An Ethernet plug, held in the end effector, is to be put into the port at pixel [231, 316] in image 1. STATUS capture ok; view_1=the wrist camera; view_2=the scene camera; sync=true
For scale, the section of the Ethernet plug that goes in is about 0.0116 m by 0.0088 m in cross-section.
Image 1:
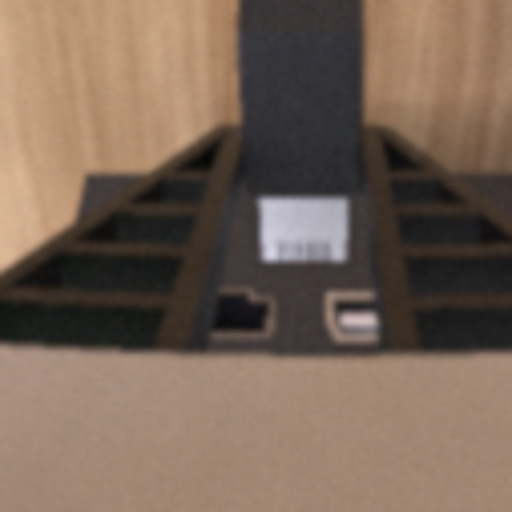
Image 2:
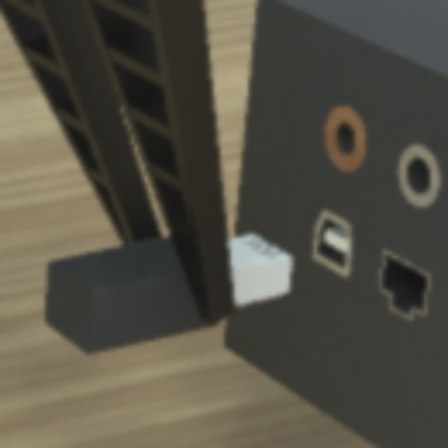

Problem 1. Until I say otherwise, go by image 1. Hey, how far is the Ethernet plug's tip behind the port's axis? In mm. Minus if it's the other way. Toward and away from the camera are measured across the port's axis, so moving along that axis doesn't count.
-3.9
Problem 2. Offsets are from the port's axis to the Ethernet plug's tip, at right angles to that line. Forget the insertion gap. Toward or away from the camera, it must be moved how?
Away from the camera
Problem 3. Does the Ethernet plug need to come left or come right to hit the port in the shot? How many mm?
Left, 11.7 mm
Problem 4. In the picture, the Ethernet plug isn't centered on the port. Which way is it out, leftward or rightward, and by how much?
Rightward, 11.7 mm
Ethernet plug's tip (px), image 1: (304, 245)
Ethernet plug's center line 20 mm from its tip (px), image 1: (303, 141)
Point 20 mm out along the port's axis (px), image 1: (223, 230)
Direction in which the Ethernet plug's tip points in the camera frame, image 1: [0.00, 0.84, 0.54]
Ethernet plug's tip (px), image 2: (271, 263)
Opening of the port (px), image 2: (404, 282)
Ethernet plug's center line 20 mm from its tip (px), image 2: (176, 283)
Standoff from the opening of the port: 20.2 mm
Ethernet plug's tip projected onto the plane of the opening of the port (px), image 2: (364, 242)
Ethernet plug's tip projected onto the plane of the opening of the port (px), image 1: (306, 332)
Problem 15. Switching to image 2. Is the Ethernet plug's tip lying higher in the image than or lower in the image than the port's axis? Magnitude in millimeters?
8.4 mm higher
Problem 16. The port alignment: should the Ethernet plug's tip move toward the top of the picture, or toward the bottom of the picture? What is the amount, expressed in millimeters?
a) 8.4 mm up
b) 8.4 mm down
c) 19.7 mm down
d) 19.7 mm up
b
